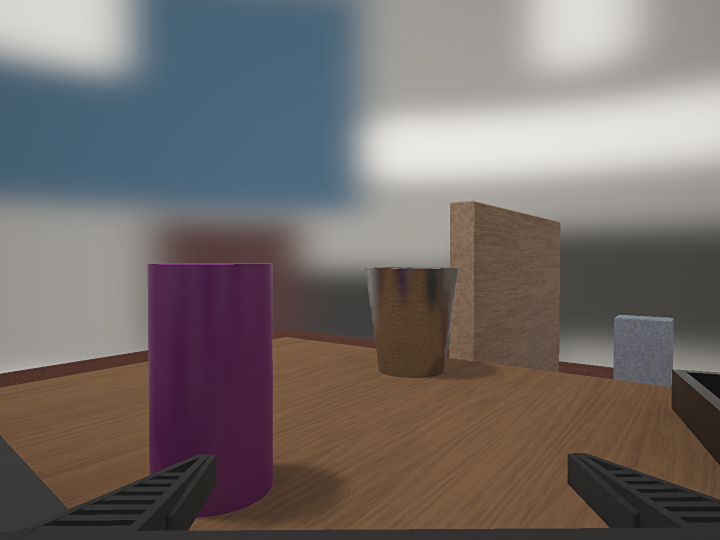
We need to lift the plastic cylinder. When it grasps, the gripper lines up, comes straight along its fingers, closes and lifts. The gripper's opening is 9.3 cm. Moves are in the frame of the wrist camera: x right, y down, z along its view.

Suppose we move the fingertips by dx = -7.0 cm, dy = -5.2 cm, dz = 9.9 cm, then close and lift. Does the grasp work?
Yes.

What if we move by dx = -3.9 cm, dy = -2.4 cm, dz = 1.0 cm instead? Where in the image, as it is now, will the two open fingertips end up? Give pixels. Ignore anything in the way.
[90, 372] and [417, 371]

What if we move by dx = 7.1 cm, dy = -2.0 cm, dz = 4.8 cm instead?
[452, 360] and [706, 360]

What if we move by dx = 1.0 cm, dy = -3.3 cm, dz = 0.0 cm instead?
[252, 344] and [602, 343]

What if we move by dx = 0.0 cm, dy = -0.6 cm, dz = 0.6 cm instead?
[223, 437] and [557, 435]

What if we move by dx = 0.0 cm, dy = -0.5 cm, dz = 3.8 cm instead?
[249, 411] and [520, 410]
